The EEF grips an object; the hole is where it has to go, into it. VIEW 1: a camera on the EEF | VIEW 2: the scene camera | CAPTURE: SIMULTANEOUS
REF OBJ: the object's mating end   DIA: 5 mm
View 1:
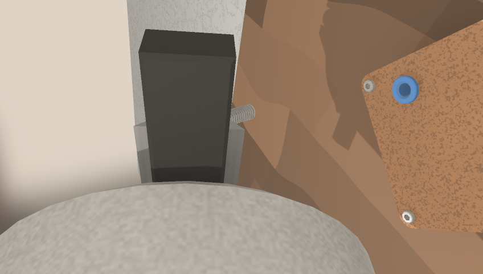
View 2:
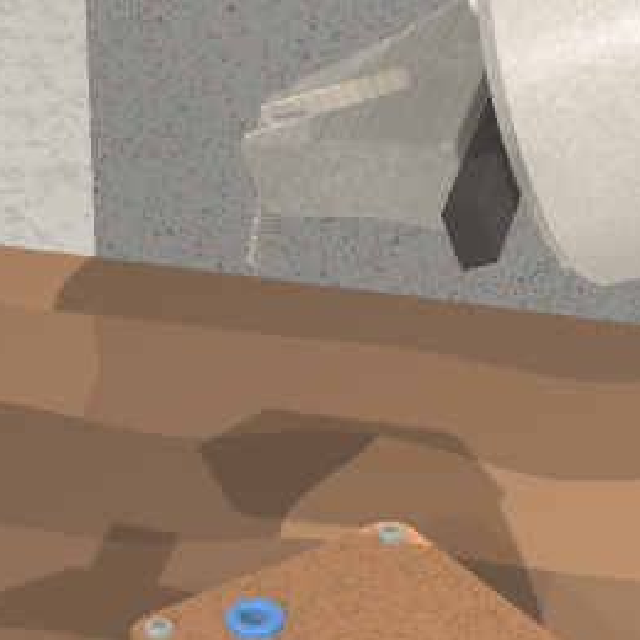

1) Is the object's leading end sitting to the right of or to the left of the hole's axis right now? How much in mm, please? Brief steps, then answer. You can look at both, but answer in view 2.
Tip at (259, 262), hole at (254, 613)
Gap along the axis ≈ 73.4 mm
Pushed straight in, it lands at (252, 603)
Its miss has a component of 2.1 px left
Scale that way ≈ 5.14 px/mm
Offset = 2.1 / 5.14 = 0.4 mm
Final answer: left, 0.4 mm
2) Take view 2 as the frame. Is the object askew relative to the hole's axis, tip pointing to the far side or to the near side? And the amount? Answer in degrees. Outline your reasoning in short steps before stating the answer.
Tip at (259, 262)
20 mm back along its center line: (281, 155)
If it were straight, that would be at (261, 153)
The difference has a component of 0.1 px to the near side
At about 2.64 px/mm, that's 0.1 / 2.64 = 0.0 mm
Its tail end leans asin(0.0 / 20) = 0° that way
Final answer: 0°
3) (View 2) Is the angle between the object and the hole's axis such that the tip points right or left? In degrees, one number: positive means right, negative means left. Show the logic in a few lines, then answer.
Tip at (259, 262)
20 mm back along its center line: (281, 155)
If it were straight, that would be at (261, 153)
The difference has a component of 19.6 px right
At about 6.02 px/mm, that's 19.6 / 6.02 = 3.3 mm
Its tail end leans asin(3.3 / 20) = 9° that way, so its tip points left
Final answer: -9
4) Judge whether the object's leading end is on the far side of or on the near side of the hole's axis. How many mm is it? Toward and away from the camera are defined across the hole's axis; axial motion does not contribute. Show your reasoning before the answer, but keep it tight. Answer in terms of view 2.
View 2: tip at (259, 262), hole at (254, 613)
View 1: tip at (250, 111), hole at (403, 90)
Let g be the gap along the axis, d the offset away from view 2's camera, and s the offset to the right in view 2
s ≈ -0.4 mm
In view 2 it looks 60.3 mm out along the axis: 0.8 g + 0.6 d = 60.3
In view 1 it looks -2.9 mm across the axis (down is positive): -0.88 d + 0.47 s = -2.9
Solving: g = 73.1 mm, d = 3.1 mm
Final answer: far side, 3.1 mm
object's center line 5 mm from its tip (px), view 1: (238, 114)
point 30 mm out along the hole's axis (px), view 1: (350, 100)
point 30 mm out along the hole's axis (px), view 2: (257, 483)
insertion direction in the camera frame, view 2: [-0.01, 0.76, 0.65]
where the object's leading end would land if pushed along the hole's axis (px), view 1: (404, 82)
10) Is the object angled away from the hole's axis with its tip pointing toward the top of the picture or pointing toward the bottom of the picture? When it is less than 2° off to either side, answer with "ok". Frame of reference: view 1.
up
